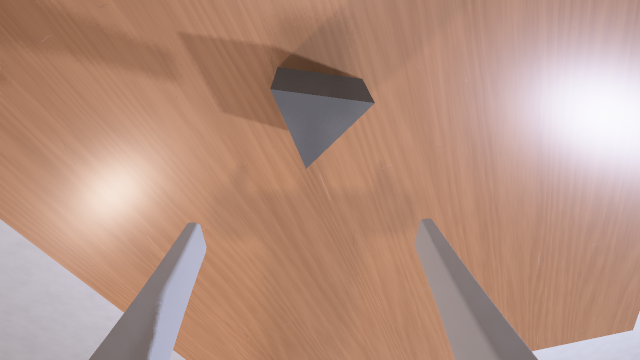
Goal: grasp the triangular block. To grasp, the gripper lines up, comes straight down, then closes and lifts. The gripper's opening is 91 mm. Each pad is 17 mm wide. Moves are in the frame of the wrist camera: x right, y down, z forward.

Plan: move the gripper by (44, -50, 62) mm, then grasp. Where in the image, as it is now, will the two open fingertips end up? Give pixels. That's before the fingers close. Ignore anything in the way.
(312, 136) and (455, 135)

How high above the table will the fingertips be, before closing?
22 mm

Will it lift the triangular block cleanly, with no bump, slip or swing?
No.
